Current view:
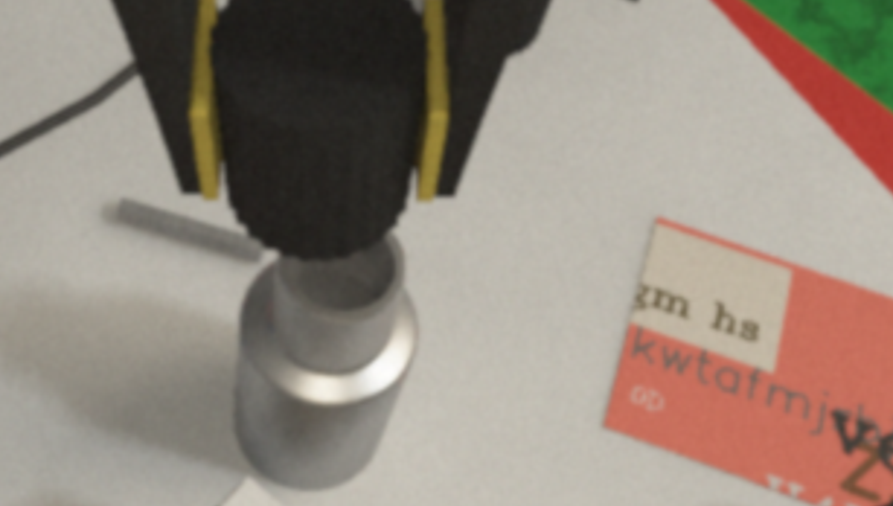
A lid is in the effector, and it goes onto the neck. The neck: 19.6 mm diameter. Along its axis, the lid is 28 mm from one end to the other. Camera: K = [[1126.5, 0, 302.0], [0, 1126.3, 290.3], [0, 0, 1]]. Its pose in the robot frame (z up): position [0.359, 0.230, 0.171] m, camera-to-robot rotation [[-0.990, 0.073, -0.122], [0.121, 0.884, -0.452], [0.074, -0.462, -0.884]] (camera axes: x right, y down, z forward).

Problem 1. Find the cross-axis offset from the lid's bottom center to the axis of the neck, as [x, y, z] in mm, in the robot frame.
[-5.1, 2.2, 0.0]

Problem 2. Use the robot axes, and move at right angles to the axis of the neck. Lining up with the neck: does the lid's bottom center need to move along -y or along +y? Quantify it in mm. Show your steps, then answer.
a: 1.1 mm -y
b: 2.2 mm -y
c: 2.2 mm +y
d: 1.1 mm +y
Move right ≈ 5.5 mm, along [-0.96, 0.29, 0.00]
Move farther from the camera ≈ -0.6 mm, along [-0.29, -0.96, 0.00]
y: 5.5 × 0.29 + -0.6 × -0.96 = 2.2 mm
Final answer: c

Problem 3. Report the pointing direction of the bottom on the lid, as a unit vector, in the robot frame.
[-0.08, 0.03, -1.00]
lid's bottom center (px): (317, 182)
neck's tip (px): (342, 262)
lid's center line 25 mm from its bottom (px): (318, 59)
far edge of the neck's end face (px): (352, 208)
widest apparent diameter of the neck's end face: 131 px
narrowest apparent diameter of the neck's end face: 113 px
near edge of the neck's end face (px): (332, 320)
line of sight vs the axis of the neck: 30°
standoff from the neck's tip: 19.2 mm
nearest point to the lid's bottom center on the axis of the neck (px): (357, 193)
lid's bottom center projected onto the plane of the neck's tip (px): (306, 252)
